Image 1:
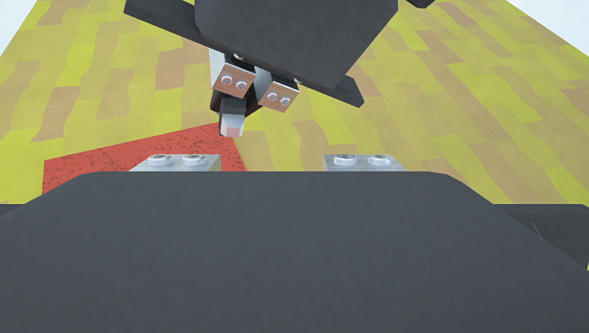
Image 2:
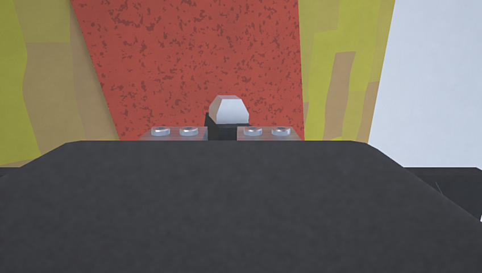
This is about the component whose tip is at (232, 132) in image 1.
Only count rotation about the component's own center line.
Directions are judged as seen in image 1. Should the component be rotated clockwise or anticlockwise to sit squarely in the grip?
clockwise
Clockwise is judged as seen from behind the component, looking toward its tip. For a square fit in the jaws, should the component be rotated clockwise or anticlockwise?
anticlockwise
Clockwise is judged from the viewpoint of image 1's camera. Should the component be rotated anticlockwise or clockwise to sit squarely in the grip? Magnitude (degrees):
clockwise, 18 degrees
